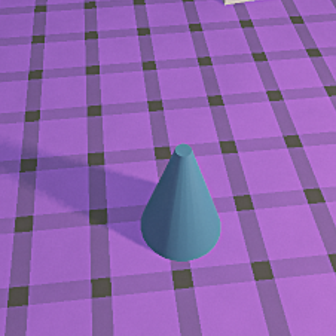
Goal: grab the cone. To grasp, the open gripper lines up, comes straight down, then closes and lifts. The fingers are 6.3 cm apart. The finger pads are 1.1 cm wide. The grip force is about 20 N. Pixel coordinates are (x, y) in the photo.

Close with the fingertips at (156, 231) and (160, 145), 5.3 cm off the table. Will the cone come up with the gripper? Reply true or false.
false
